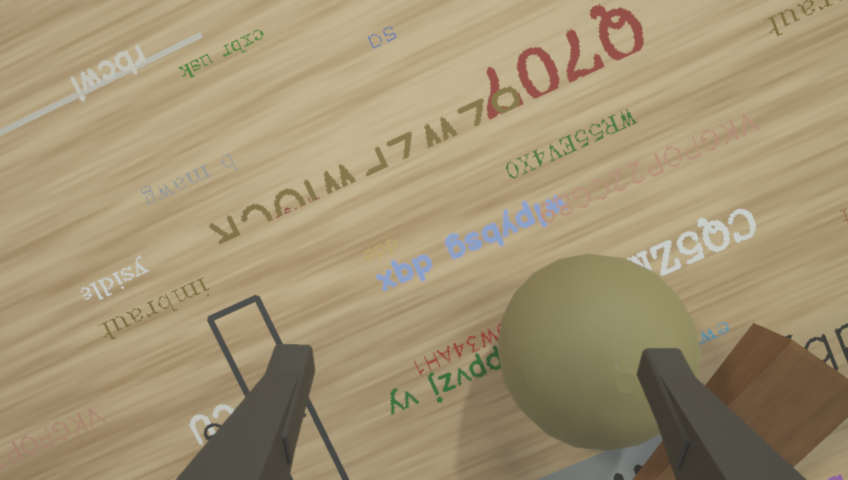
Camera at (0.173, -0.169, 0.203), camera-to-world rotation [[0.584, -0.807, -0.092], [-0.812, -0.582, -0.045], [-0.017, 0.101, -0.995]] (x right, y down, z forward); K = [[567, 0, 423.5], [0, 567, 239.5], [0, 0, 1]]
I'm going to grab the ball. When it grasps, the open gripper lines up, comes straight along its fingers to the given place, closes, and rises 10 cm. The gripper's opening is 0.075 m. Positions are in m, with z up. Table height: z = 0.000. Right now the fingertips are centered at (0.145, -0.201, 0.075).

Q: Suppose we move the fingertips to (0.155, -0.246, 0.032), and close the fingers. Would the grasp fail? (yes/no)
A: no

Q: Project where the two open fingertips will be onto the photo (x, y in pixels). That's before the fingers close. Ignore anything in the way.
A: (479, 373) and (722, 376)

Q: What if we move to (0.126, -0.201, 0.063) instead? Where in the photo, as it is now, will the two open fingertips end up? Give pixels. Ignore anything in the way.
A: (282, 402) and (574, 406)

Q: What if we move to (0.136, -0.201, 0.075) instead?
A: (291, 390) and (613, 393)

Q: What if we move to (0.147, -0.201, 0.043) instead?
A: (342, 317) and (603, 319)

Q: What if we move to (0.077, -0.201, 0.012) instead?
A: (243, 454) and (455, 457)

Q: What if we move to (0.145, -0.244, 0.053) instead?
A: (458, 422) and (734, 426)

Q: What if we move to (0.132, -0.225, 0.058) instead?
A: (376, 427) and (658, 431)

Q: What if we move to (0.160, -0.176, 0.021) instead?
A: (310, 225) and (543, 227)

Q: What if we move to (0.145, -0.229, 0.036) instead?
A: (418, 371) and (666, 374)
